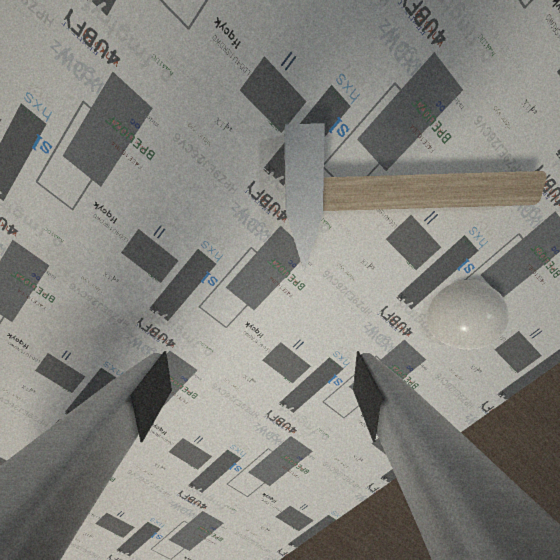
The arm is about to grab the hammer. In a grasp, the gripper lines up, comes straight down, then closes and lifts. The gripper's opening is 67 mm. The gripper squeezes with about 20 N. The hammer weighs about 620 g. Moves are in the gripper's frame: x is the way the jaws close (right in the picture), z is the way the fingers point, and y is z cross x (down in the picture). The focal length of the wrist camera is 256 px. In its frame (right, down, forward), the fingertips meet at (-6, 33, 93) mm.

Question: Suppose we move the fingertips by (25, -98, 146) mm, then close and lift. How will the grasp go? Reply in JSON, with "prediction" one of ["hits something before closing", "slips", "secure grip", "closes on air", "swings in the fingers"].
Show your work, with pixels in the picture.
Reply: Open fingertips: (260, 148) and (345, 148)
Their height above the table: 14 mm
Way in: clear.
The fingers overlap it by 15 mm from their tips.
Width at the pads: 28 mm
Once gripped, the pads press on it head-on.
Weight: about 620 g
Center of mass: (314, 190), 34 mm horizontally from the middle of where it's gripped
The pads can hold that.
Answer: {"prediction": "secure grip"}

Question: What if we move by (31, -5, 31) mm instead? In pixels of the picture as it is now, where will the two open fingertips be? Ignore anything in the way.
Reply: (260, 320) and (402, 320)

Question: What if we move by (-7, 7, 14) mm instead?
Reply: (169, 365) and (328, 365)
